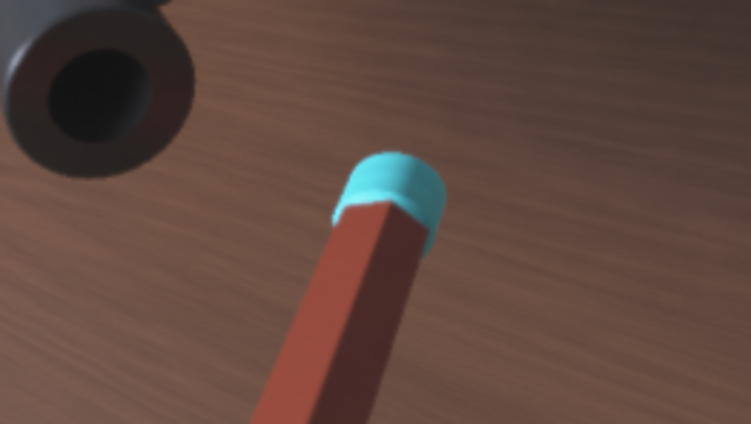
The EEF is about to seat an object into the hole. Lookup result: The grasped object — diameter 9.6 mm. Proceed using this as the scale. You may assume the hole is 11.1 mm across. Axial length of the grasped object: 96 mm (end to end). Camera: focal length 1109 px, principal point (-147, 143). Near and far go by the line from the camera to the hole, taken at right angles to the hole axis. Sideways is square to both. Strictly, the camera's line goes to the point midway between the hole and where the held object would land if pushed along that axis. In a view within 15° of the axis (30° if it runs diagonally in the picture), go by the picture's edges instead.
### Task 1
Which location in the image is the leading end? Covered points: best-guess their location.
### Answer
(398, 186)

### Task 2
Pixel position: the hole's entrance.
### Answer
(99, 96)

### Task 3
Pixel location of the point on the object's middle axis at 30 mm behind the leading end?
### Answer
(333, 361)

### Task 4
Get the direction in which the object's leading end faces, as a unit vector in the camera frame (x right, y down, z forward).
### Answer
[0.53, -0.51, 0.68]

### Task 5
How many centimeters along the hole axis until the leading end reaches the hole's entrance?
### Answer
0.2 cm

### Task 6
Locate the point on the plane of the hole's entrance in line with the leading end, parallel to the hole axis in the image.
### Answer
(389, 176)

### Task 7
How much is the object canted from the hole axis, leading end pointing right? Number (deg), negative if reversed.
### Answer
30.8

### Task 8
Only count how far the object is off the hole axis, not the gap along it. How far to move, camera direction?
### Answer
29 mm toward the camera.

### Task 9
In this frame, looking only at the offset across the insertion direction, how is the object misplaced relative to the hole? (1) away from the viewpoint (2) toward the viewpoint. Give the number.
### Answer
1

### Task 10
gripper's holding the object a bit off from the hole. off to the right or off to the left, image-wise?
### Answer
to the right

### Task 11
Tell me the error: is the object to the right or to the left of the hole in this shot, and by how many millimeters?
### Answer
To the right, 20 millimeters

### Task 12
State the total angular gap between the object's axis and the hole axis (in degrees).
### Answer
34.3°
